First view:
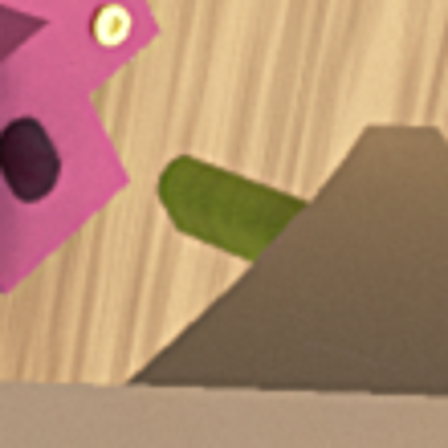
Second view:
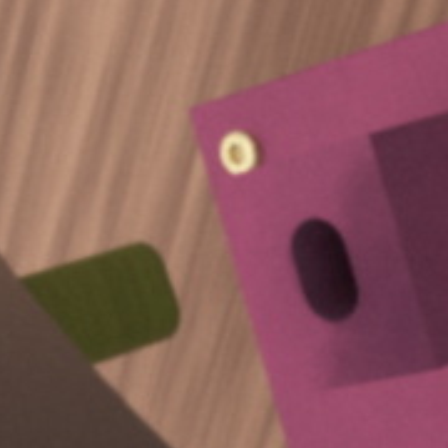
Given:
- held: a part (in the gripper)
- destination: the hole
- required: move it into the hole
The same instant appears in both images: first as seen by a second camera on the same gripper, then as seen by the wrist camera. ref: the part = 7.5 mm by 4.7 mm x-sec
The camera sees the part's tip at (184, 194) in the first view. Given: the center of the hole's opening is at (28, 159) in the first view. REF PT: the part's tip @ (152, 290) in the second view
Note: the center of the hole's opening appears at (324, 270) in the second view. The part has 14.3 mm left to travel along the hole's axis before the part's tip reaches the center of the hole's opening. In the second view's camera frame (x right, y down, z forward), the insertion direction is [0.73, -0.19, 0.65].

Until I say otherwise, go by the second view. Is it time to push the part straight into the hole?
No. Roll the part 3° clockwise, as seen from its tail end. Shift the part 0.3 cm down in the image and 0.4 cm toward the camera. Then slide it straight in.

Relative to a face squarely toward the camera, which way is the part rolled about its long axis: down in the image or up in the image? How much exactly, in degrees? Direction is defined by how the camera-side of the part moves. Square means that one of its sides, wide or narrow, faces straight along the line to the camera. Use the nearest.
0°

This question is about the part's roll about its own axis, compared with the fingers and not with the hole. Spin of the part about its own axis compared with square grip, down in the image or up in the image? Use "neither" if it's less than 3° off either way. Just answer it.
Up

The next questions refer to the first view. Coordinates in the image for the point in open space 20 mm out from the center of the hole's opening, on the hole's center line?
(185, 226)

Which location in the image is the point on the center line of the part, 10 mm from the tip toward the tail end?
(270, 228)

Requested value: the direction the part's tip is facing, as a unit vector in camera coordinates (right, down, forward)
[-0.73, -0.24, 0.64]

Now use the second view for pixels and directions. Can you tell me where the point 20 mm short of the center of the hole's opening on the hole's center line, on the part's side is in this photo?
(148, 330)

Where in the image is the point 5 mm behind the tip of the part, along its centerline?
(105, 305)

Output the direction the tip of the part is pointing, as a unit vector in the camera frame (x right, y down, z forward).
[0.73, -0.19, 0.65]

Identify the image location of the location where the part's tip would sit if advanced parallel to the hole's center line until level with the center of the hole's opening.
(274, 250)

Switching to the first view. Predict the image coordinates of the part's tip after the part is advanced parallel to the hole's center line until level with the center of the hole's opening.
(74, 149)
